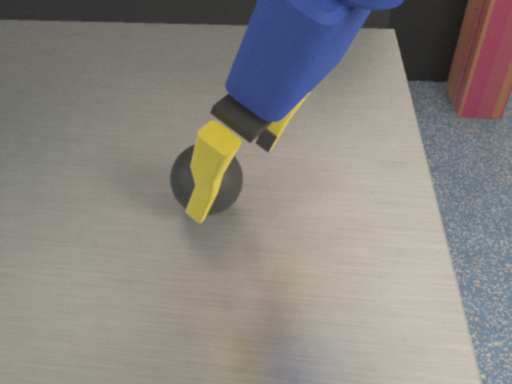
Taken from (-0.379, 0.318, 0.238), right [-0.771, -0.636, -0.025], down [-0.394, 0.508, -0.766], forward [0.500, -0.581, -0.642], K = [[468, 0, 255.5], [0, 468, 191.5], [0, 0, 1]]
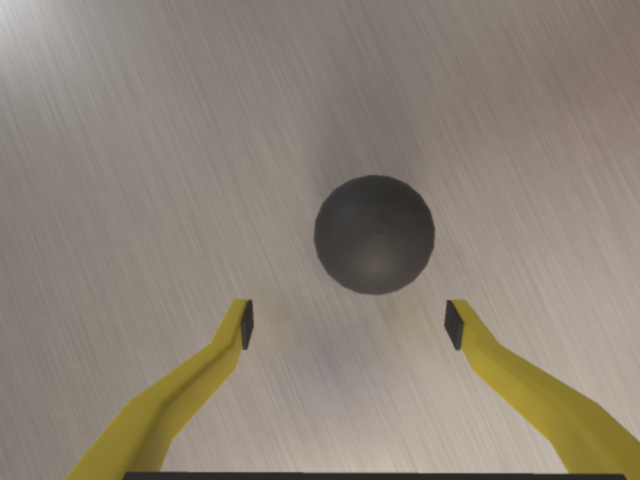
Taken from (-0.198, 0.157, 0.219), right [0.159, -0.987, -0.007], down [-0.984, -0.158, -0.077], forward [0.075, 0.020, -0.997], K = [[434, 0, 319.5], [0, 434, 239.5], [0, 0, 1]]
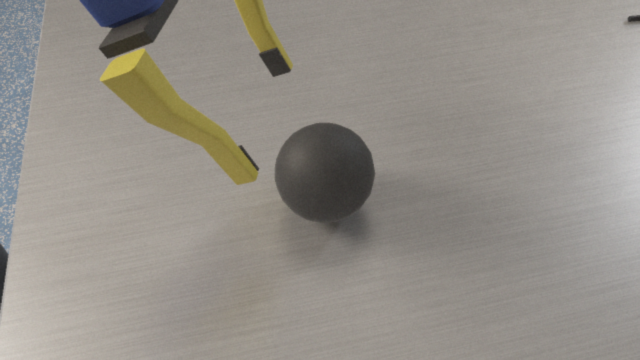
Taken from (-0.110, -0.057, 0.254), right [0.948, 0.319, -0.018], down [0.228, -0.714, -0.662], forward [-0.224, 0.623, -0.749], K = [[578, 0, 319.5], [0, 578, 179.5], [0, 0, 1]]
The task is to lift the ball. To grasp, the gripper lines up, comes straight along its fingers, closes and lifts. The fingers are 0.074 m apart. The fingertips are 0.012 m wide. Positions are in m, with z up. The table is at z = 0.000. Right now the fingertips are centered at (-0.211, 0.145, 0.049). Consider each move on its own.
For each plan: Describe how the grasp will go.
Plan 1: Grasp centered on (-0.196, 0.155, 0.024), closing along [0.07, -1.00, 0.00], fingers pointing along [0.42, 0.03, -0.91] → A finger hits the ball on the way in.
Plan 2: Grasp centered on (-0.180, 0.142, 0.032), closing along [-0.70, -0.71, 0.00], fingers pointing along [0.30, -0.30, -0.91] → It's held firmly, and lifts cleanly.
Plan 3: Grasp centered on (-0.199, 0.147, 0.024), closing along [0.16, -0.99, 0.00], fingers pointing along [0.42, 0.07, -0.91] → A finger catches its edge, and pushes it aside.
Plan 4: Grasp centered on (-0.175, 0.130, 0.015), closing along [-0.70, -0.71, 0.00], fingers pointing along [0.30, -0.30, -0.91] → It's held firmly, and lifts cleanly.
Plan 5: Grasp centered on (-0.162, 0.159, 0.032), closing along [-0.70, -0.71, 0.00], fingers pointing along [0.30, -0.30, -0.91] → A finger hits the ball on the way in.
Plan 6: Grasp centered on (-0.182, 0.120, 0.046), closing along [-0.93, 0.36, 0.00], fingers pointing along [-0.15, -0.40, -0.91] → It slips out of the fingers as they lift.
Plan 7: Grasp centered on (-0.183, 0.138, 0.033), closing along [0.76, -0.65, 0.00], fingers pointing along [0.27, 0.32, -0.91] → It's held firmly, and lifts cleanly.
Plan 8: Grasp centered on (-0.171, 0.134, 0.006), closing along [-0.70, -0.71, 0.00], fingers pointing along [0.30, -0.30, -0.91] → It's held firmly, and lifts cleanly.
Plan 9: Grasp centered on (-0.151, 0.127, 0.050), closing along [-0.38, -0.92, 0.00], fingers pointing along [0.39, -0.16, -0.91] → The fingers miss it, and close on air.
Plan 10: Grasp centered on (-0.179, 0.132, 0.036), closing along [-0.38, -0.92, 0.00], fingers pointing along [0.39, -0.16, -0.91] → It's held firmly, and lifts cleanly.
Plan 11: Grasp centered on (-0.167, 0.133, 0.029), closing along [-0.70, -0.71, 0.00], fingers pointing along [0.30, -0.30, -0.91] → It's held firmly, and lifts cleanly.
